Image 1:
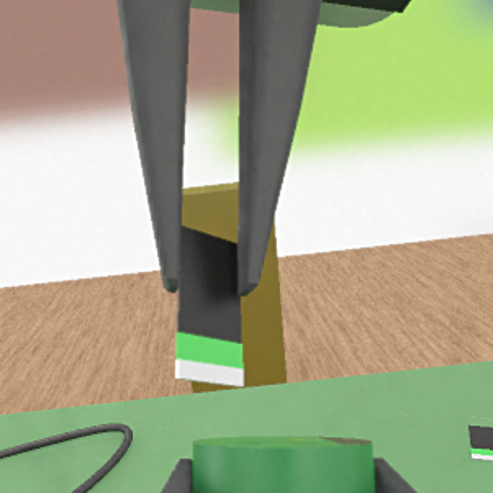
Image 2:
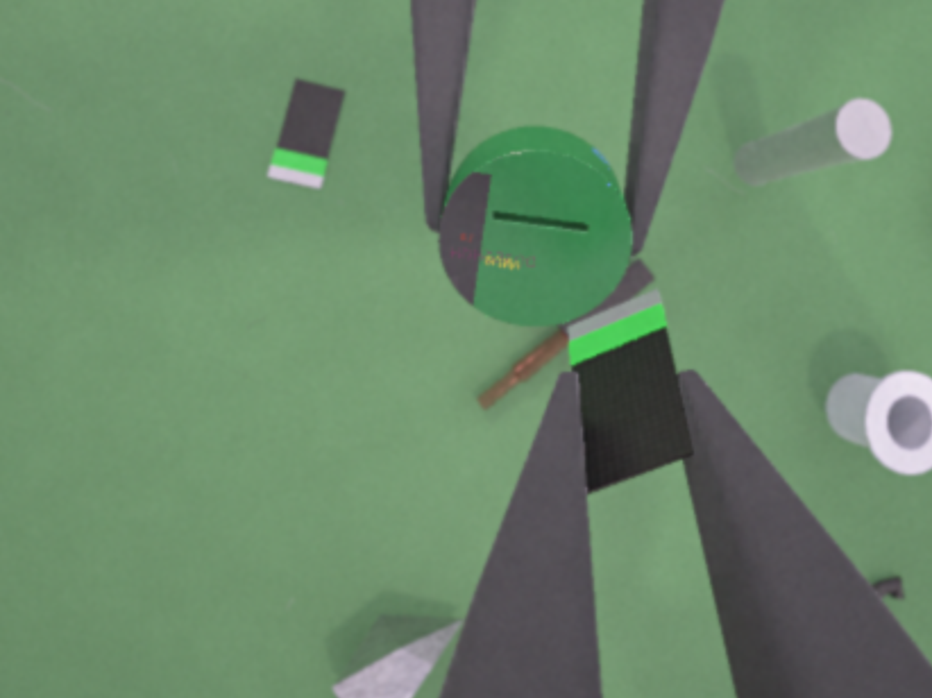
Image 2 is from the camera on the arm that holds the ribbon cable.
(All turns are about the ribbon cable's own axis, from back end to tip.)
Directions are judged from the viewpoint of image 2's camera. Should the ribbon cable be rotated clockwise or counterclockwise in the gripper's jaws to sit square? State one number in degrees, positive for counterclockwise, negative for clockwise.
-28
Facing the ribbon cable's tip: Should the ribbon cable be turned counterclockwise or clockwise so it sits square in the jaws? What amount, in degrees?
counterclockwise, 28°
